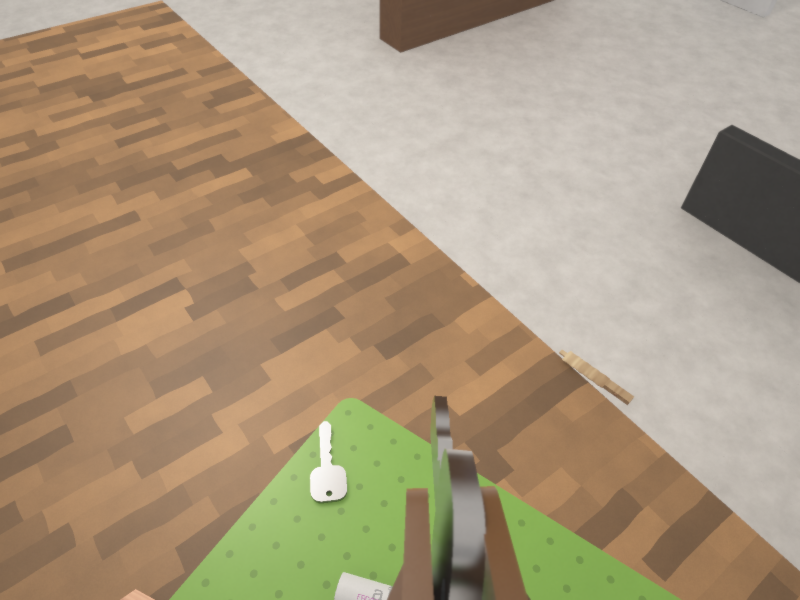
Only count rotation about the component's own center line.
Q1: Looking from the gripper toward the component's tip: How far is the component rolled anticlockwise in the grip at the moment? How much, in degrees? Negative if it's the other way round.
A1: -7.4
